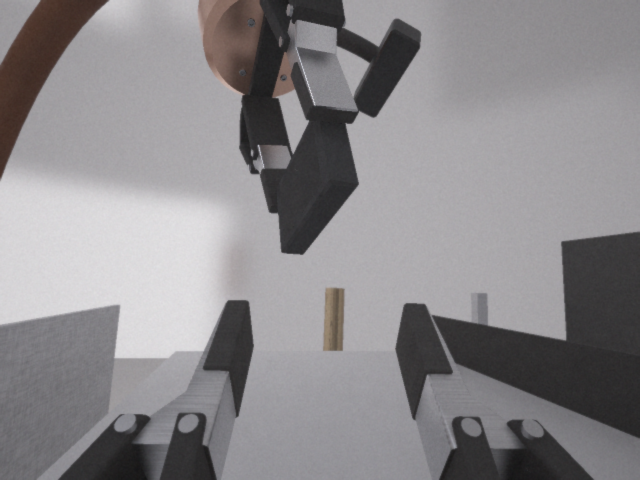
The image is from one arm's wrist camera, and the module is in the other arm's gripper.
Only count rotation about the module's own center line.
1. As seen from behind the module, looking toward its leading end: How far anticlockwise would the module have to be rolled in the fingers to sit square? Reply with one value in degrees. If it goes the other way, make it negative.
-3

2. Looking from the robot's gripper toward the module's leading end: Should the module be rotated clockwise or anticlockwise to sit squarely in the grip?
Clockwise

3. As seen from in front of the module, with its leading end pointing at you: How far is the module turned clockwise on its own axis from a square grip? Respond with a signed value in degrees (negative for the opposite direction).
3

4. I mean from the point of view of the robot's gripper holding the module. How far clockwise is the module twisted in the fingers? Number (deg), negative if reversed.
-3
